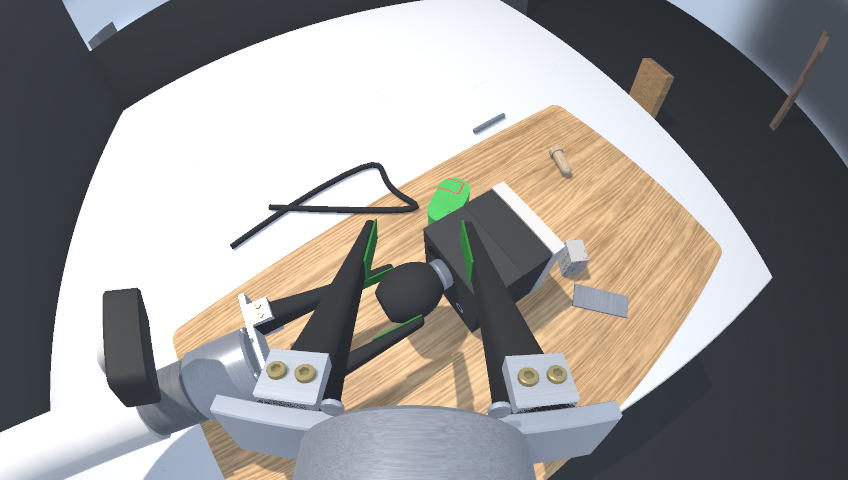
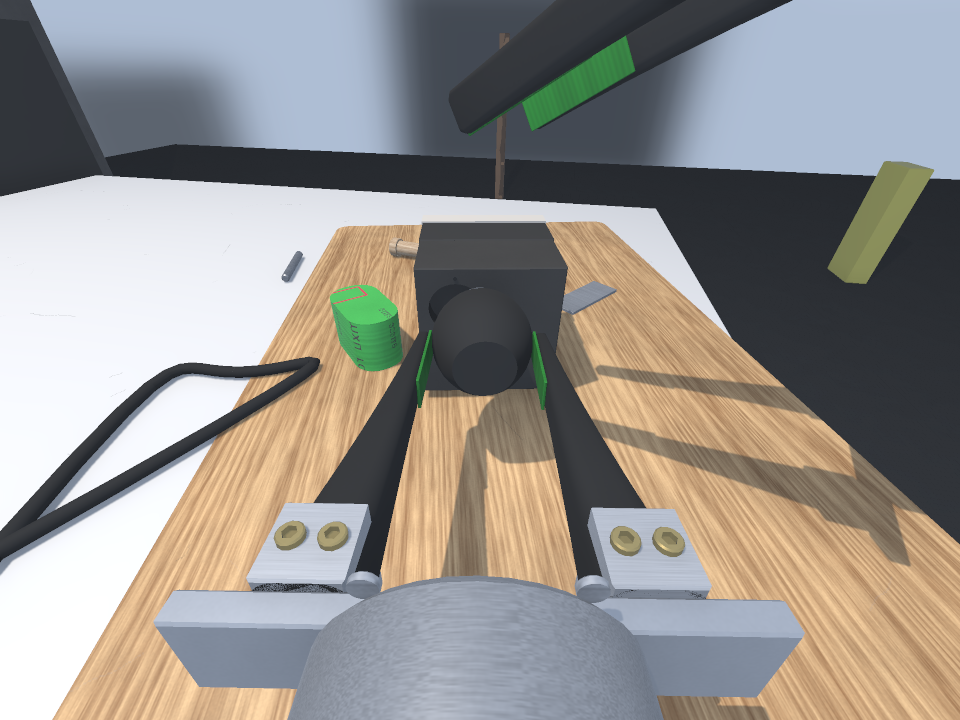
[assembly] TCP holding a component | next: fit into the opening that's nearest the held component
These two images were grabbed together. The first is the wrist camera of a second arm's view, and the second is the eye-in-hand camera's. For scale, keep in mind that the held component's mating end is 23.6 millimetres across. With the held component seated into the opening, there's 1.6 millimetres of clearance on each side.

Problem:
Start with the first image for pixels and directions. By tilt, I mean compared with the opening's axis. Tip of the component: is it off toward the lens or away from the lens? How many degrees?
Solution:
Away from the lens, 3°
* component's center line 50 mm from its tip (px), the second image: (484, 364)
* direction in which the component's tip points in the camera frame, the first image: [0.85, -0.46, 0.27]
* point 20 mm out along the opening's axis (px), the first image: (415, 273)
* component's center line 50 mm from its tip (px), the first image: (388, 304)
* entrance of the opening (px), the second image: (455, 309)
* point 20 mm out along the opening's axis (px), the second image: (455, 330)
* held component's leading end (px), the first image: (444, 271)
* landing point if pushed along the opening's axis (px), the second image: (479, 308)
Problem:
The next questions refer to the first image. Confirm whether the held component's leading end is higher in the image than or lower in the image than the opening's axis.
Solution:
lower
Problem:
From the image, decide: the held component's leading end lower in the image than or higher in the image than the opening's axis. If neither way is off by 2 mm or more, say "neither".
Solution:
lower
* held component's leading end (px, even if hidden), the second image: (479, 308)
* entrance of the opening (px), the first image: (437, 260)
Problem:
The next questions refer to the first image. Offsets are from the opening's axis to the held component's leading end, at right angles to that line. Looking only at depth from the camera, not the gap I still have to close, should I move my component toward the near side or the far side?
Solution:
Toward the far side.
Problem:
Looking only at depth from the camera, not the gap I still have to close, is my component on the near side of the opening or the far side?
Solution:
It's on the near side.
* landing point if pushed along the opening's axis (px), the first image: (445, 271)
